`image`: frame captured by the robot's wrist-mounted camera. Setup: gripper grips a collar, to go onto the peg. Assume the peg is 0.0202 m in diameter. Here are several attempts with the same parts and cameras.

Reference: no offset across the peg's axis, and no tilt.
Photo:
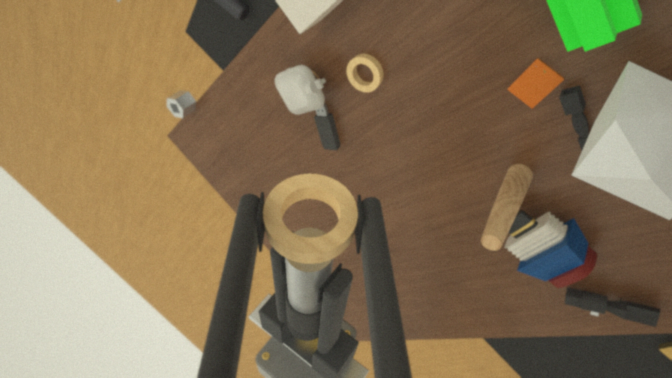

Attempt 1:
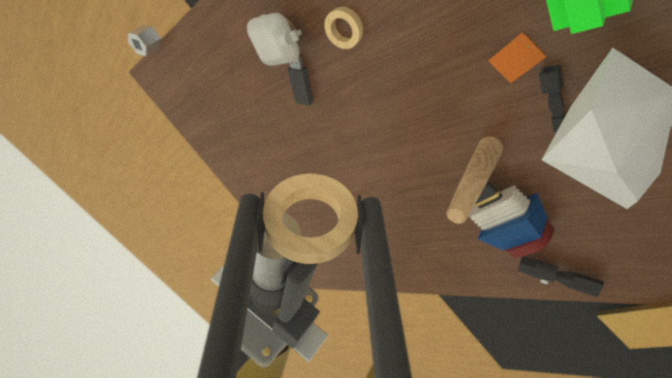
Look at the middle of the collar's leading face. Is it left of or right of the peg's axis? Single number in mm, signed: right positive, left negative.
12.2
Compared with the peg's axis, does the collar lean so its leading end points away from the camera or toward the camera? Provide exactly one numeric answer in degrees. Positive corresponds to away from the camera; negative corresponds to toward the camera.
-7

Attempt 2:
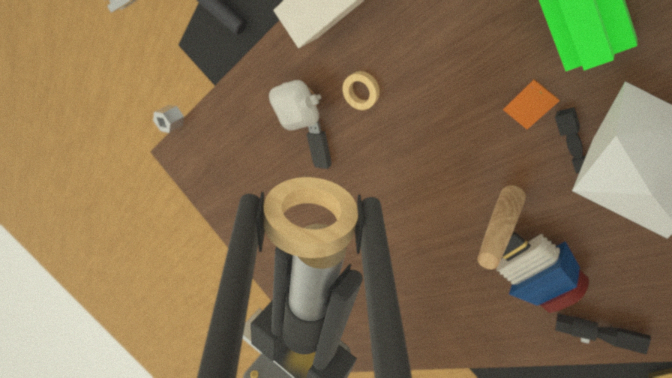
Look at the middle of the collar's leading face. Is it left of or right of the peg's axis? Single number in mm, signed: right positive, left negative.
-5.3
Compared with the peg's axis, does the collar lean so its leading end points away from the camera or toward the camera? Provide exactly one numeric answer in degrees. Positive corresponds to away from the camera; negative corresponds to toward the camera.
-9
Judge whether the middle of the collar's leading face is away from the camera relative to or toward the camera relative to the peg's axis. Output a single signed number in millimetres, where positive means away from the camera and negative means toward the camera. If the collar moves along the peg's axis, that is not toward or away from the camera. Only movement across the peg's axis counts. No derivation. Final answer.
1.4

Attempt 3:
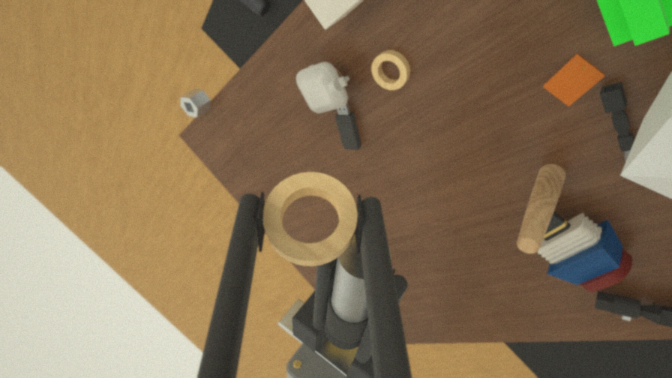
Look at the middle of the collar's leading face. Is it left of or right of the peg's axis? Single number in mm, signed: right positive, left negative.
-21.7
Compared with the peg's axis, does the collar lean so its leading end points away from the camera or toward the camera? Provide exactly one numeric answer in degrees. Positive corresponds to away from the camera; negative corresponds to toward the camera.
12
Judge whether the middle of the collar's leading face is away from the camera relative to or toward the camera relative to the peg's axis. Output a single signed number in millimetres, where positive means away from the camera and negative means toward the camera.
5.4

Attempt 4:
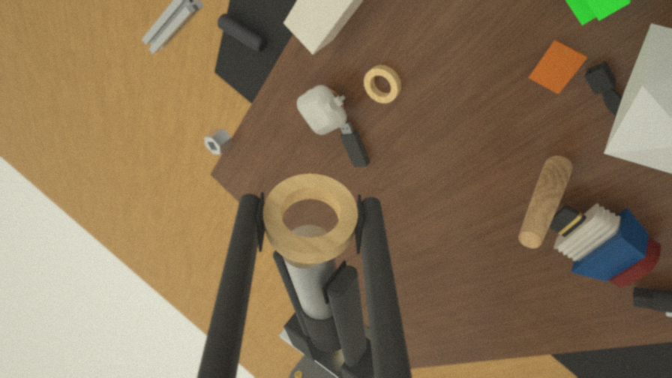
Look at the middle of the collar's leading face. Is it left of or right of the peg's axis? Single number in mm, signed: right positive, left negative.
3.7
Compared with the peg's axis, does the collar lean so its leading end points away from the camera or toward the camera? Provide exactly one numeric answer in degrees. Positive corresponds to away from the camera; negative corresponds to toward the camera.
7

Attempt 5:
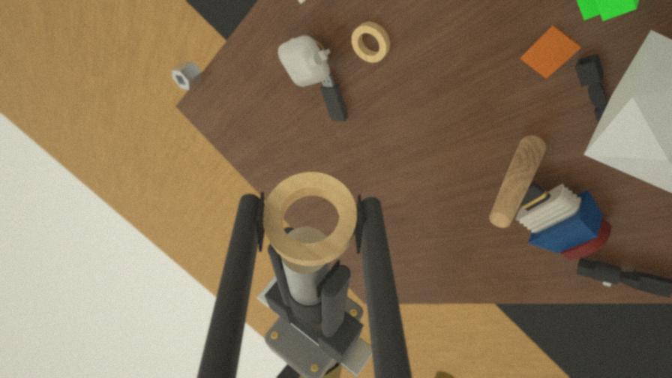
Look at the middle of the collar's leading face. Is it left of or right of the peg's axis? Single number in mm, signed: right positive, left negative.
3.4
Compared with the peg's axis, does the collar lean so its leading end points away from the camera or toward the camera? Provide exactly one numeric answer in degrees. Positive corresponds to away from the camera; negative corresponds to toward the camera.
6
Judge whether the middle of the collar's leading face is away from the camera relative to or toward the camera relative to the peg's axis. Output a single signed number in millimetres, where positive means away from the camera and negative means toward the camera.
3.1

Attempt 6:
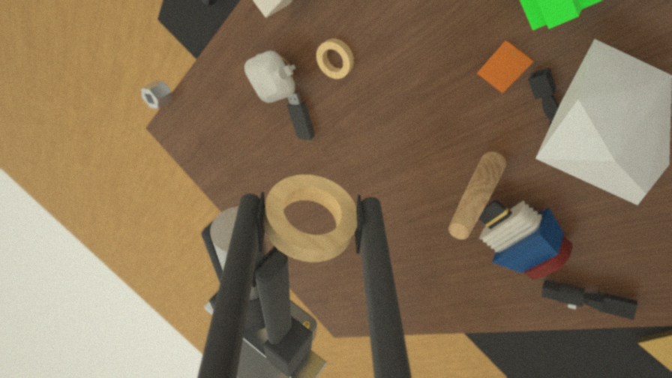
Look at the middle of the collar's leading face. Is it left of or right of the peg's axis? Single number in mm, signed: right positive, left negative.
26.3
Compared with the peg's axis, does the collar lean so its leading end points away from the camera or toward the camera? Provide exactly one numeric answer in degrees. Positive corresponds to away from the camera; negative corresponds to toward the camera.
-4
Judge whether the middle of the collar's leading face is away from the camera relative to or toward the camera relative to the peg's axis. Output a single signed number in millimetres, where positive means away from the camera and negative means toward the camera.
-6.3

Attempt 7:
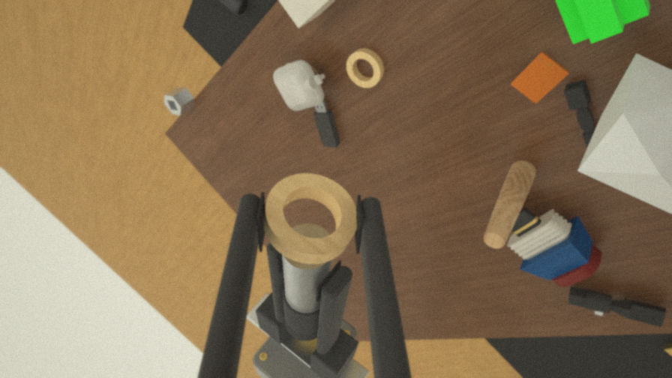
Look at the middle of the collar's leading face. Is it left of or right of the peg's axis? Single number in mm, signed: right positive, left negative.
0.1
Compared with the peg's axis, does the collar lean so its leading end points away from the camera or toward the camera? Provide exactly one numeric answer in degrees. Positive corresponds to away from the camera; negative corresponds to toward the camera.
1
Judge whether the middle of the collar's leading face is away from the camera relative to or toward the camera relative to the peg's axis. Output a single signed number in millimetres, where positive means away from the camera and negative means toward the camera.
2.2
